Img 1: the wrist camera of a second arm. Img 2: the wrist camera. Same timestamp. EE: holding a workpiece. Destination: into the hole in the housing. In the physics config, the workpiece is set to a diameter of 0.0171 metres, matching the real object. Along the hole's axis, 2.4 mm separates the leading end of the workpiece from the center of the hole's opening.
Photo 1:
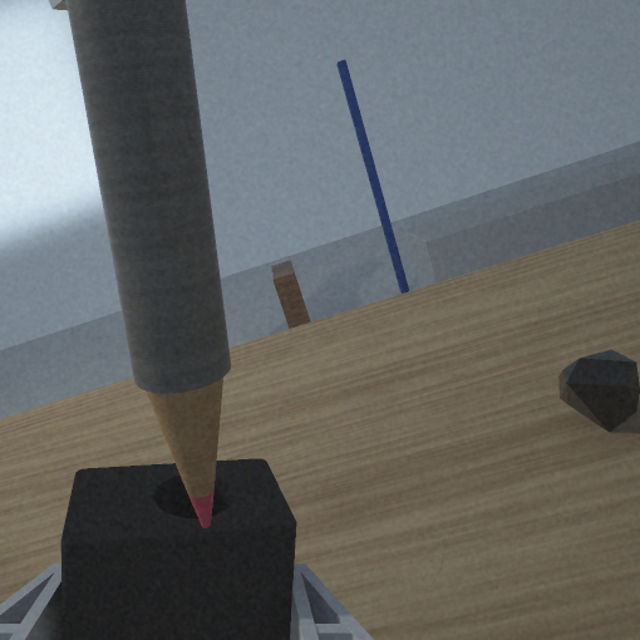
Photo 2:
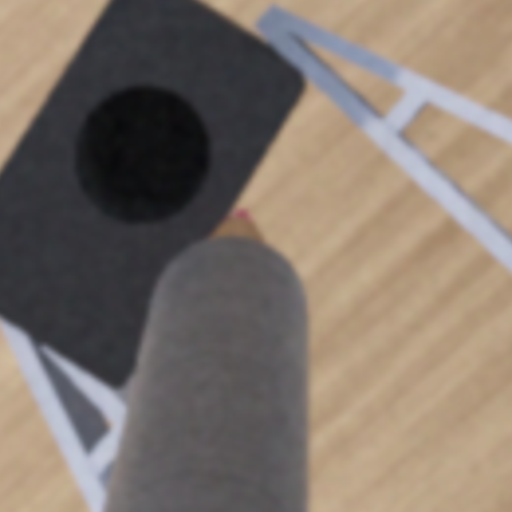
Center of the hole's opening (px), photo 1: (194, 494)
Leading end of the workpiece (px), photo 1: (206, 525)
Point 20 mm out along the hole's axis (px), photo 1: (196, 407)
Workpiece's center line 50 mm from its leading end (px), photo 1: (168, 272)
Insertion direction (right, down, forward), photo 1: [-0.03, 0.99, 0.16]
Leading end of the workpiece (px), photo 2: (241, 215)
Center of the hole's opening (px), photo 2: (142, 154)
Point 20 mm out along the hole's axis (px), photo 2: (130, 173)
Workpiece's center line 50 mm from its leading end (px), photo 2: (221, 382)
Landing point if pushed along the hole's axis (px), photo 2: (241, 212)
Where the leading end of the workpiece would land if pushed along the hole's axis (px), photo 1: (205, 536)
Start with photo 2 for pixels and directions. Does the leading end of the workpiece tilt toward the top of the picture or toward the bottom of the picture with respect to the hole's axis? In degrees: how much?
Up, 10.4 degrees
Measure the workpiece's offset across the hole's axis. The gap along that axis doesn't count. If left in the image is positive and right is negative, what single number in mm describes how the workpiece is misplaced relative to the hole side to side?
-13 mm
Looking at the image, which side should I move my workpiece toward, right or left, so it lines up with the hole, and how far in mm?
Left, 13 mm
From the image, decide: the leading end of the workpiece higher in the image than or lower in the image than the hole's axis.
Lower
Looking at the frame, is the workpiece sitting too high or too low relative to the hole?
Too low
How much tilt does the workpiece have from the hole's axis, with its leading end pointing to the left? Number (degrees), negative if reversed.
-1.2
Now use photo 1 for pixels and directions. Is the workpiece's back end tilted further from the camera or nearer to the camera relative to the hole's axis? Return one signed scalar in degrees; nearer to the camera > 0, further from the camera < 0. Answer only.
5.7
